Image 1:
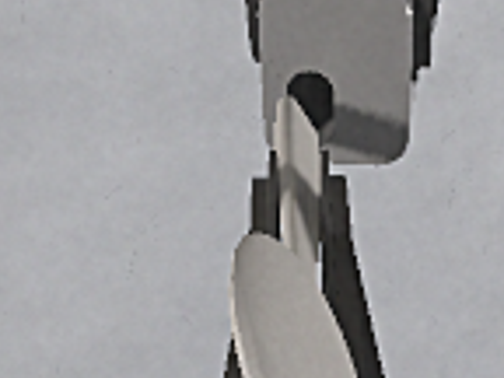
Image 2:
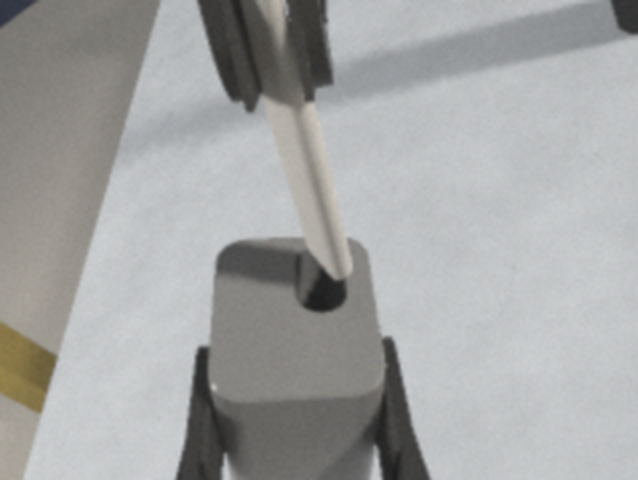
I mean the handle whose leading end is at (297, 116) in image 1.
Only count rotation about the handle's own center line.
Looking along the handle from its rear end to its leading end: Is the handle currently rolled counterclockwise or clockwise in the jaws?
counterclockwise
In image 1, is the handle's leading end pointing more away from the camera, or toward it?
away
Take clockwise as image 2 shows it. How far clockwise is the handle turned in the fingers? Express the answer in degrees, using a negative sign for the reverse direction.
-30
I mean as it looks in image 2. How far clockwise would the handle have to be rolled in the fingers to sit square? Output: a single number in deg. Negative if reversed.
30
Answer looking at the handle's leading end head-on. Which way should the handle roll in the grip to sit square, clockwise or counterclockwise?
counterclockwise
